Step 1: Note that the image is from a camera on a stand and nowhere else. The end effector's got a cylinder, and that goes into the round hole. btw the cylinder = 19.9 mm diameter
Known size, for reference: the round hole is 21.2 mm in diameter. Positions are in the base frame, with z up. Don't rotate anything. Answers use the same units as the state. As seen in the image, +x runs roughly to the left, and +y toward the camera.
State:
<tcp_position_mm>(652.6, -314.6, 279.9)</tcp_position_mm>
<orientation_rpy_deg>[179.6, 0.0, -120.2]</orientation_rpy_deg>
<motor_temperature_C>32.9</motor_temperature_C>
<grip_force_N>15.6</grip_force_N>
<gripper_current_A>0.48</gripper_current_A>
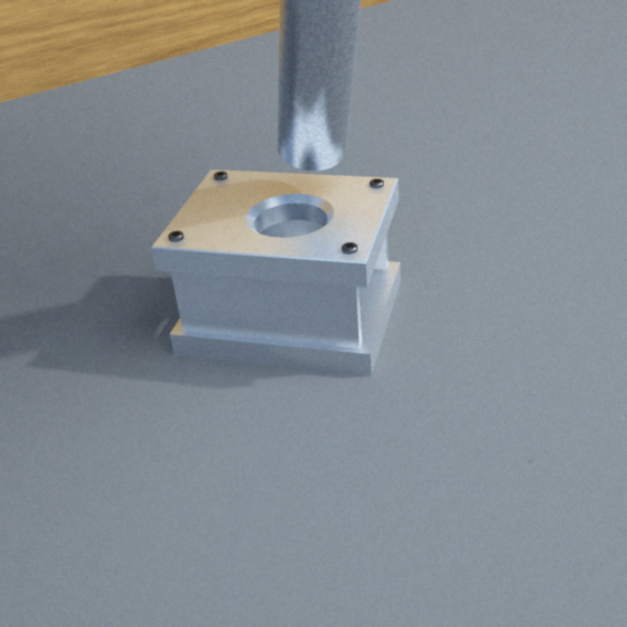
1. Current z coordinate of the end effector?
279.9

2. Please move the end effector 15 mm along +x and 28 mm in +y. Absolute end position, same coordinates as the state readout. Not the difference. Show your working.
Now at (652.6, -314.6, 279.9)
Move by (15.0, 28.0, 0.0)
x: 652.6 + 15.0 = 667.6
y: -314.6 + 28.0 = -286.6
z: 279.9 + 0.0 = 279.9
Final answer: (667.6, -286.6, 279.9)

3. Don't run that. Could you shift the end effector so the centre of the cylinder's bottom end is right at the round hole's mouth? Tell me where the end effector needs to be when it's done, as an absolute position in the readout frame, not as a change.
(659.6, -300.3, 266.1)

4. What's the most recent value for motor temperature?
32.9 C
